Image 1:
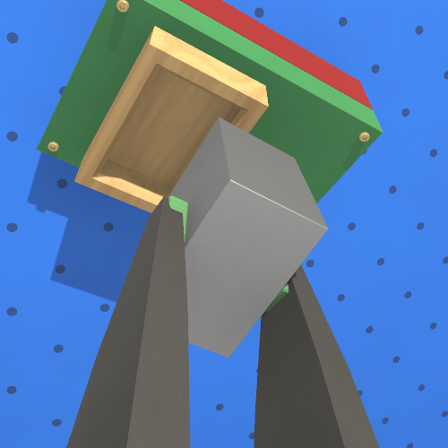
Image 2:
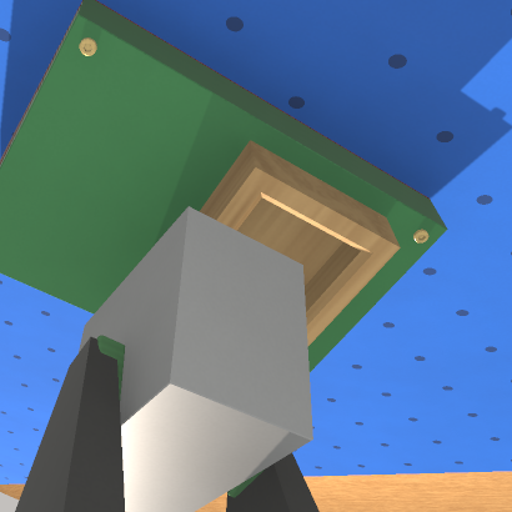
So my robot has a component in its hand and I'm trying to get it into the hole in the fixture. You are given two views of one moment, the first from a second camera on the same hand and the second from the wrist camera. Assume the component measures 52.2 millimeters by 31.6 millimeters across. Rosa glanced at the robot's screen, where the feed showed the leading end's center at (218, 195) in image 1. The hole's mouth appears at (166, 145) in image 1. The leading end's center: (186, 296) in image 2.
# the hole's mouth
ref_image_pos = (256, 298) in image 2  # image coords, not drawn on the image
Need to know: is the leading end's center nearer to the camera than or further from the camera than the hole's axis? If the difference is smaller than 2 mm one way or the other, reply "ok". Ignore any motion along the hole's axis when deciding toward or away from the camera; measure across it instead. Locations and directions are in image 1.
further
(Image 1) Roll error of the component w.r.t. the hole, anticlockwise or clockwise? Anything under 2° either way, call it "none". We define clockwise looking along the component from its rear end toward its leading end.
none
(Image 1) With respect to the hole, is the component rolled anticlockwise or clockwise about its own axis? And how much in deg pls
clockwise, 1°
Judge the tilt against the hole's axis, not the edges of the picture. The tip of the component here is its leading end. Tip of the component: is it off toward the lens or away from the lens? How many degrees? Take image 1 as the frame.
Away from the lens, 12°
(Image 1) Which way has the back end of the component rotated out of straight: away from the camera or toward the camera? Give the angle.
Toward the camera, 12°
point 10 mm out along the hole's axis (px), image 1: (163, 162)
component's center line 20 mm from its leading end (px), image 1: (222, 226)
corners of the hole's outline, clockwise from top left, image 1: (159, 70), (241, 112), (172, 207), (98, 176)
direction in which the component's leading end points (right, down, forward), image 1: [-0.10, -0.39, 0.91]
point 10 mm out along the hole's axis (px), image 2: (259, 321)
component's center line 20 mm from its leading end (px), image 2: (180, 362)
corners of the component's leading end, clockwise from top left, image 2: (188, 205), (303, 264), (185, 366), (84, 324)
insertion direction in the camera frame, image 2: [-0.02, -0.57, 0.82]
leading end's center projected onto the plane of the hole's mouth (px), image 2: (186, 263)
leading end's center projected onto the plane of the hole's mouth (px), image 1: (219, 171)
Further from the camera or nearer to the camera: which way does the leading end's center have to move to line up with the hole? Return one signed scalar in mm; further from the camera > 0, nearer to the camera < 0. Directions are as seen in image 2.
14.0
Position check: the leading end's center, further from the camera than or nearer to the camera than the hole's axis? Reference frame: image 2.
nearer
